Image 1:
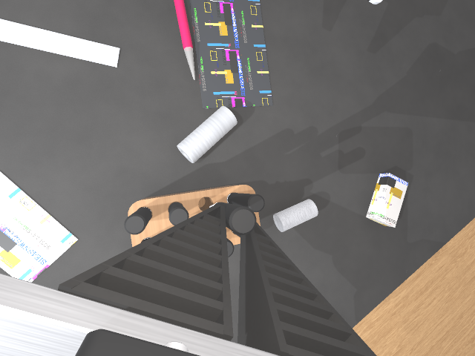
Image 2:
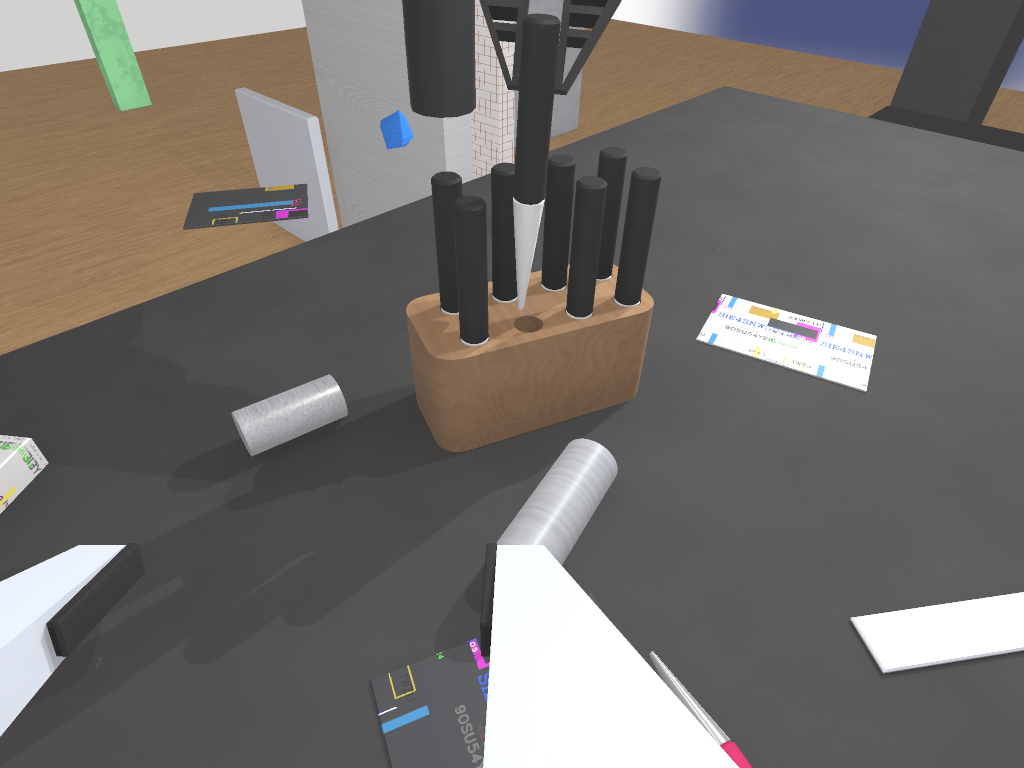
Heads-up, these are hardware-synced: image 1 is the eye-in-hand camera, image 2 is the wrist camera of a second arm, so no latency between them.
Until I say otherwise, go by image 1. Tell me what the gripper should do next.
Swing the held dropper's back end 2° right, pivoting on its tip. Shift the held dropper 3 mm left and 2 mm up in the image. Then push it straight in.
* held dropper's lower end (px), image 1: [210, 207]
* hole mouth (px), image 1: [205, 204]
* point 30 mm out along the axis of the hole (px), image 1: [212, 206]
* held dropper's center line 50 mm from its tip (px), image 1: [221, 211]
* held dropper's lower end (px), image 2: [520, 308]
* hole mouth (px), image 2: [528, 324]
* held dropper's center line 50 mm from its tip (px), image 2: [529, 189]
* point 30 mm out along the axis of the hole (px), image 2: [530, 259]
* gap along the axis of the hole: 7 mm
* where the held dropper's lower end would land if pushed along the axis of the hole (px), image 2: [520, 322]
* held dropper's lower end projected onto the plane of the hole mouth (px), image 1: [209, 206]
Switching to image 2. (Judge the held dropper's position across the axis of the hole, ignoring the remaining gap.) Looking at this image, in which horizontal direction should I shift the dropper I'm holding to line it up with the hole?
To the right.
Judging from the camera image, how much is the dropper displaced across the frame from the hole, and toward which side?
3 mm toward the left
